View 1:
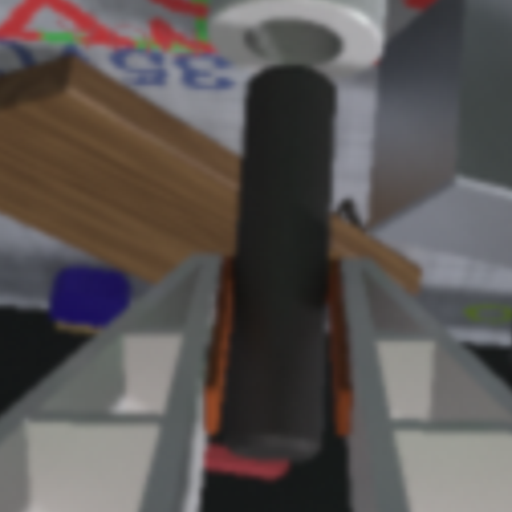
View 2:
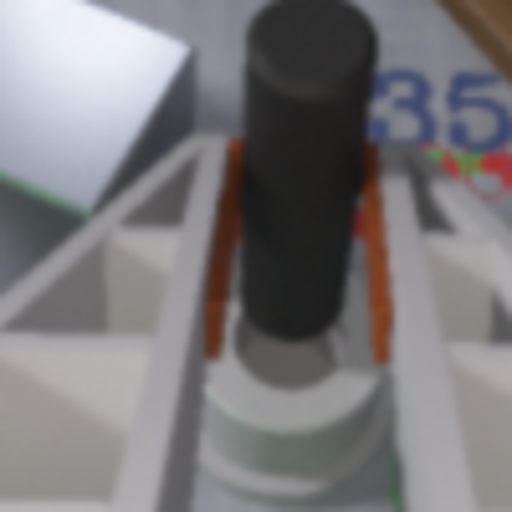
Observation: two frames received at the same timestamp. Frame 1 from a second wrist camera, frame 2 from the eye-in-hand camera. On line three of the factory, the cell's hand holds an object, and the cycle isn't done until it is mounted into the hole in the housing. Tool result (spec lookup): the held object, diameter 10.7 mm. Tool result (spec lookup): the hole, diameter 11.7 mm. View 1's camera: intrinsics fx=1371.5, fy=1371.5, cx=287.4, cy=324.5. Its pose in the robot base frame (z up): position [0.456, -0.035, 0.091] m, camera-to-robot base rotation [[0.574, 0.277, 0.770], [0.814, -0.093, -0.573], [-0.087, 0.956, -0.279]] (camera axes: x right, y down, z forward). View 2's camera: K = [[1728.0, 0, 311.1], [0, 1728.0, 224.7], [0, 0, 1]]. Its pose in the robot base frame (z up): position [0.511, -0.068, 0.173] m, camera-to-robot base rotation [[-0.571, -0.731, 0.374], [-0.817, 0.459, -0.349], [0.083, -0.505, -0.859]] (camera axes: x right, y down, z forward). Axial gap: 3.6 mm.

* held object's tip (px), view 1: [291, 81]
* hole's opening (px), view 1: [294, 43]
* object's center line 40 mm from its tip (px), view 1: [273, 415]
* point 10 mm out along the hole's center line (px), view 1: [286, 122]
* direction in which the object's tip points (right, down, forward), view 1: [0.05, -0.96, 0.28]
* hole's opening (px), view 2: [289, 338]
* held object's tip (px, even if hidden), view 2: [291, 299]
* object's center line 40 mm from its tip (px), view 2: [310, 68]
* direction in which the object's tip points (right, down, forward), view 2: [-0.05, 0.51, 0.86]
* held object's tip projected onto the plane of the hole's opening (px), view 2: [289, 315]
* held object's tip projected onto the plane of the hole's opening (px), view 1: [294, 54]

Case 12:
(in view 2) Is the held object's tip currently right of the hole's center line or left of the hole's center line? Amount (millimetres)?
0 mm

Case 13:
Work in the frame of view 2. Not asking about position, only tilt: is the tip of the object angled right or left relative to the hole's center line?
right

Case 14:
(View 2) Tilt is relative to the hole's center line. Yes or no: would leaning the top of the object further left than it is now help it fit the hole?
no

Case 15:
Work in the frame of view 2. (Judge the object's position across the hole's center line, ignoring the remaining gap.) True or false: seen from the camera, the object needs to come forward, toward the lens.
True

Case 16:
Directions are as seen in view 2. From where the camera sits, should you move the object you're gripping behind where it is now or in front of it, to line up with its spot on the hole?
In front
